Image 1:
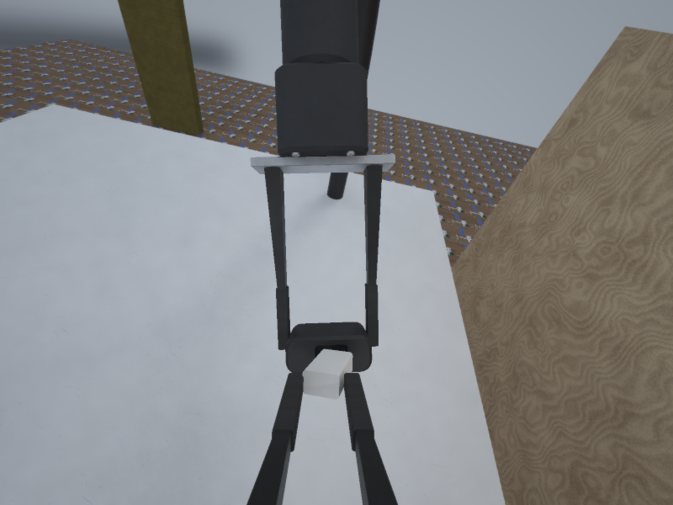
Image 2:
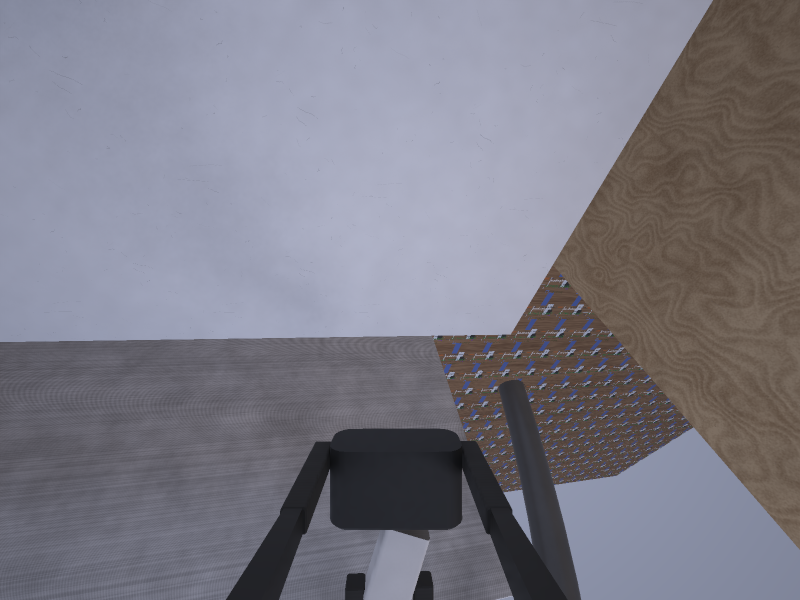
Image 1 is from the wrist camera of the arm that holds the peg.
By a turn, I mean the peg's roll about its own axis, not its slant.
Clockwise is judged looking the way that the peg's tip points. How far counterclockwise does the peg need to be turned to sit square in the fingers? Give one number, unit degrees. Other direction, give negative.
0
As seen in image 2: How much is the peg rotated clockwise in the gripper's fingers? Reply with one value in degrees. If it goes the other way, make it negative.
0
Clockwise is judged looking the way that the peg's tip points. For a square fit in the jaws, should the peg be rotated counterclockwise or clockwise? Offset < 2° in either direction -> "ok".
ok
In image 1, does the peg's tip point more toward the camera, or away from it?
away
